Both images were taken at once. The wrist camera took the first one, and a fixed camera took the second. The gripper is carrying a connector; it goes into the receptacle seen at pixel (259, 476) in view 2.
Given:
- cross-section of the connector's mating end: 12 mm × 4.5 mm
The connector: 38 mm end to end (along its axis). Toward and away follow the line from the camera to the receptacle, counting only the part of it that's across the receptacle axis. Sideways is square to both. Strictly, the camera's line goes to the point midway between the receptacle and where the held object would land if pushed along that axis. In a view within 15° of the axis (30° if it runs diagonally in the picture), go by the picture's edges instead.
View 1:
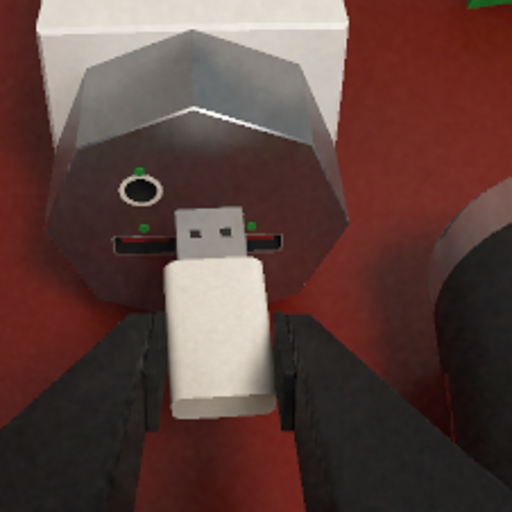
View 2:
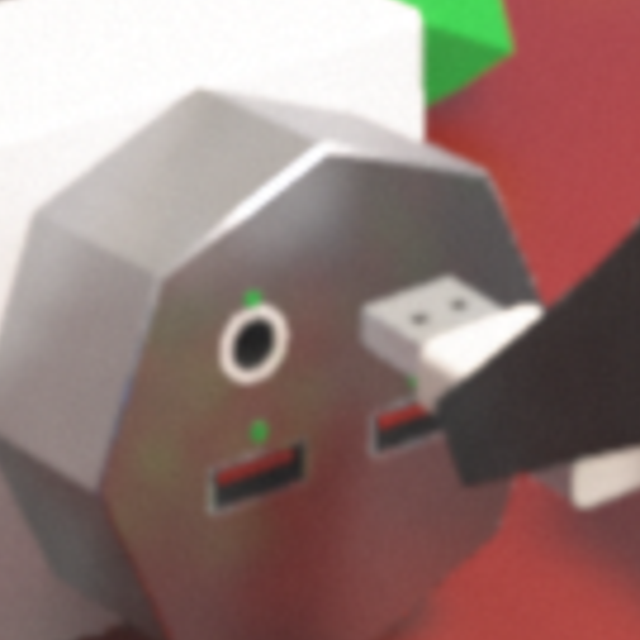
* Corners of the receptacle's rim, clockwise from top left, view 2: [211, 472], [305, 439], [306, 479], [213, 512]
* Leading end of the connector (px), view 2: [405, 309]
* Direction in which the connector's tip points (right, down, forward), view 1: [-0.07, -0.75, 0.65]

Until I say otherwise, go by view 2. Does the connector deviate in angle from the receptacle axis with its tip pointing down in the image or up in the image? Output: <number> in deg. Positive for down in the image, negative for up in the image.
-4
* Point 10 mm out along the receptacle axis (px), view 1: [144, 283]
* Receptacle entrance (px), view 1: [145, 245]
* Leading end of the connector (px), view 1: [208, 215]

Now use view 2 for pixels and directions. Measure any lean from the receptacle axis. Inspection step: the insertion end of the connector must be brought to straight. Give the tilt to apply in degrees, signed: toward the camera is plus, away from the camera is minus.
-6°

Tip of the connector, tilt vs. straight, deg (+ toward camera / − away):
6°
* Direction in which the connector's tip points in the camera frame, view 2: [-0.68, -0.30, 0.67]
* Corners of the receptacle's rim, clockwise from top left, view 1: [114, 238], [175, 236], [176, 252], [116, 253]
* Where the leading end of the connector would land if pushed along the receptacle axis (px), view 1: [207, 175]

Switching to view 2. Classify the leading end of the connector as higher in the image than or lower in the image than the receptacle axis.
Higher

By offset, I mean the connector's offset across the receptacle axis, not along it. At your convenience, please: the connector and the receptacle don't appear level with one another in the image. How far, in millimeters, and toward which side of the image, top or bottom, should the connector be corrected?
Toward the bottom, 22.8 mm
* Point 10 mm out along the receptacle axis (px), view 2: [312, 506]

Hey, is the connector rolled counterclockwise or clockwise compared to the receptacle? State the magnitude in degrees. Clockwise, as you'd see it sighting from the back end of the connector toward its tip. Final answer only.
0 degrees
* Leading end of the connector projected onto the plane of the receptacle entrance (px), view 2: [348, 280]
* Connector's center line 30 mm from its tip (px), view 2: [585, 423]
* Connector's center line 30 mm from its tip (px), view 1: [220, 362]

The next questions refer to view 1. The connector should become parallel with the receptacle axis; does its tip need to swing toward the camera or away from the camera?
Away

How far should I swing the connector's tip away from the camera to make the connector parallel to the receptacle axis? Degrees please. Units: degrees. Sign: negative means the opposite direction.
6

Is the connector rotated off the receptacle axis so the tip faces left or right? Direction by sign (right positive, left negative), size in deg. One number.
-2

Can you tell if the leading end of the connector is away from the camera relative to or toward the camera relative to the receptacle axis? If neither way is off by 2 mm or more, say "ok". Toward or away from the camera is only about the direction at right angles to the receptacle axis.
Toward

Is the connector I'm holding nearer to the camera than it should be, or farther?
It's nearer than it should be.
